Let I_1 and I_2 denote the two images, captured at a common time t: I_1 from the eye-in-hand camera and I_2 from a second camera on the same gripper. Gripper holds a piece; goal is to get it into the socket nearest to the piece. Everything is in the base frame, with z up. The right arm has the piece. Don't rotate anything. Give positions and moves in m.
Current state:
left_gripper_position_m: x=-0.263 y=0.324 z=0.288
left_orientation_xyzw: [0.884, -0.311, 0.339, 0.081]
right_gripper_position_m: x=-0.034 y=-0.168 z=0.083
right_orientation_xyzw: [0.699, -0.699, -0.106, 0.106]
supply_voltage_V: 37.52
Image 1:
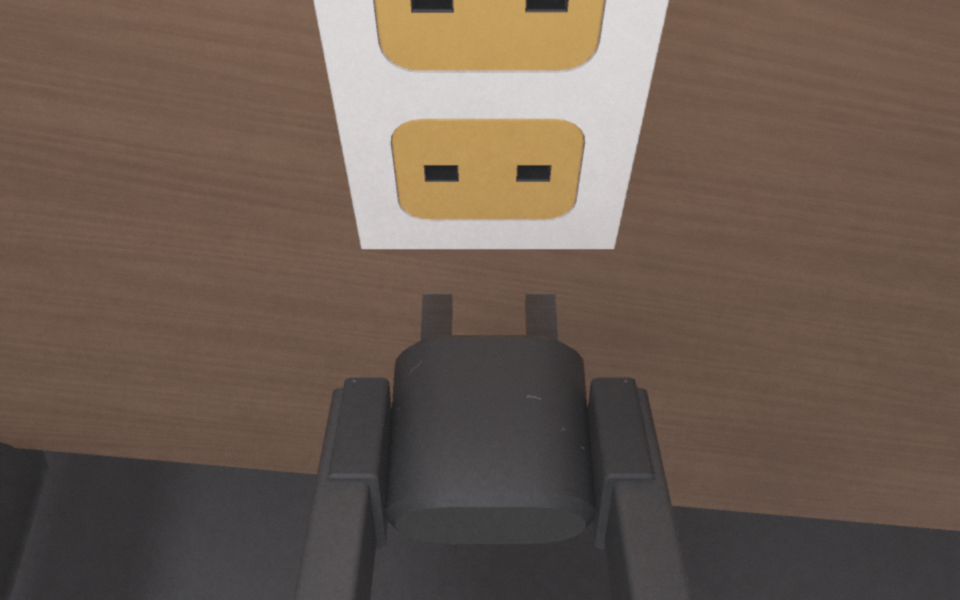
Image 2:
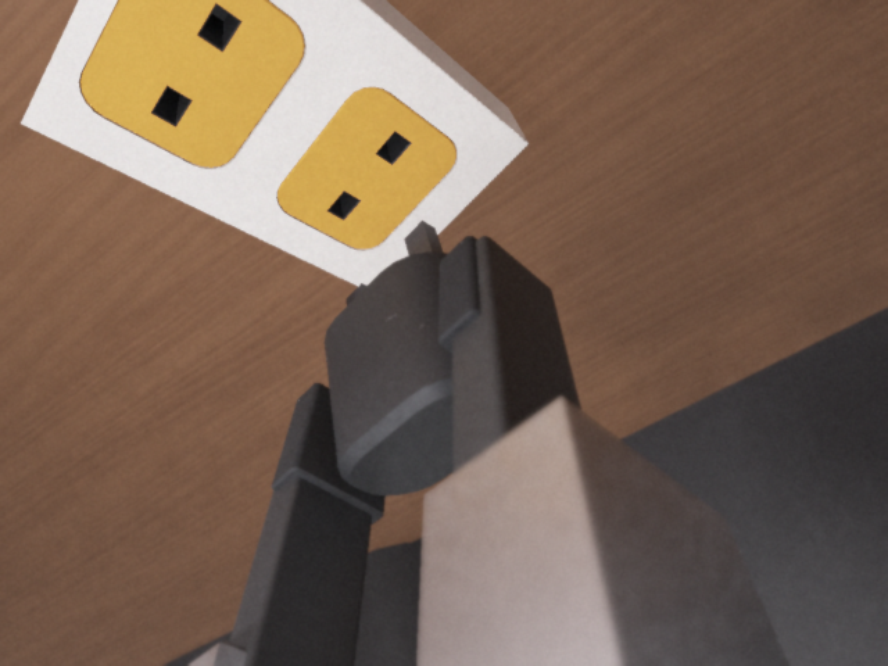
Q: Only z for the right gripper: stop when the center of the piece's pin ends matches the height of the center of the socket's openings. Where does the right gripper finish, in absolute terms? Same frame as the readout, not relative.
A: x=-0.034 y=-0.168 z=0.048

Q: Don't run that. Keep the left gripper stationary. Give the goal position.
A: x=-0.263 y=0.324 z=0.288
